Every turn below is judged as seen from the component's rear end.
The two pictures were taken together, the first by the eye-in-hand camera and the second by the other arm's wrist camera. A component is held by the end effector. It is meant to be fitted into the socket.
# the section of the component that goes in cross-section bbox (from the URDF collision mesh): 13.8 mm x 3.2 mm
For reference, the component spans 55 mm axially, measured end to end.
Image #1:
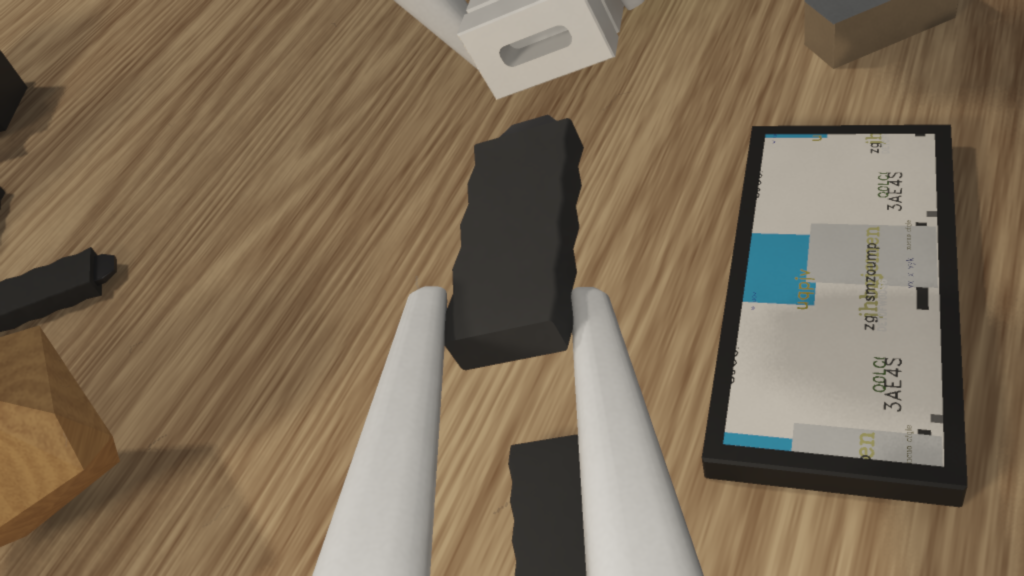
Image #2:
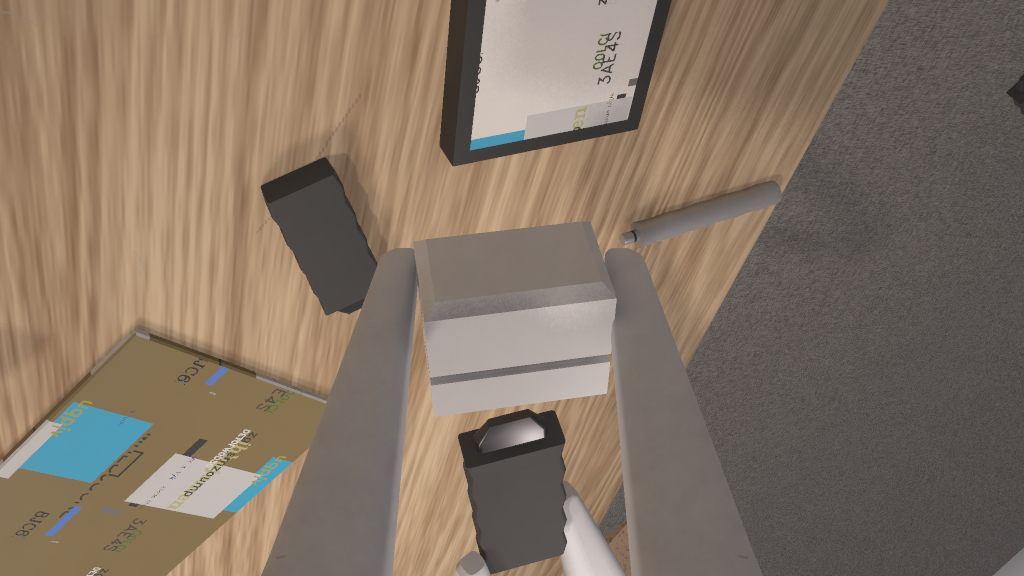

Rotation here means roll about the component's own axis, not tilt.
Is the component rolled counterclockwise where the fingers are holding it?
yes

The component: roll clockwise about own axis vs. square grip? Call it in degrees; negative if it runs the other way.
-23.2
